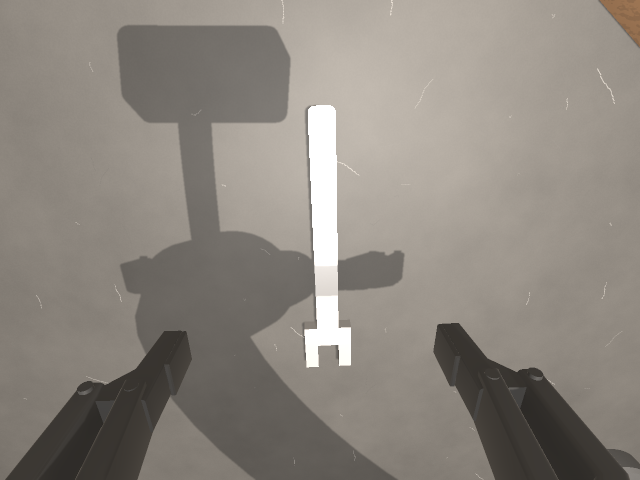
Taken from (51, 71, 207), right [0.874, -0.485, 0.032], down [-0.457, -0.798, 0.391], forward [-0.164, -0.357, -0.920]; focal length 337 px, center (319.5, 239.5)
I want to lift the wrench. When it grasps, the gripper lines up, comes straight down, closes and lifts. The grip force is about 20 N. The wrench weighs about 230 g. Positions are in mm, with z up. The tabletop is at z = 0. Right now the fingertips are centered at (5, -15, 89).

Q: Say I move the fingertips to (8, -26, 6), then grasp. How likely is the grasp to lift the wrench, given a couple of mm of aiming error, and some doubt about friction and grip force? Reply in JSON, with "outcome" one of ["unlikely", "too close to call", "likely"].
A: {"outcome": "too close to call"}

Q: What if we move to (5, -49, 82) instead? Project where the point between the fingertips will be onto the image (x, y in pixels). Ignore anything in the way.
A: (347, 379)

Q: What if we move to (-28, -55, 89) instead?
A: (295, 423)

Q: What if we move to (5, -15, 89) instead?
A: (314, 340)

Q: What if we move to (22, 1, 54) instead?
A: (326, 259)

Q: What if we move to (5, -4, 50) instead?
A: (301, 276)

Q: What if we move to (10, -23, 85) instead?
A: (333, 342)

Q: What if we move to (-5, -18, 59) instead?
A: (298, 314)
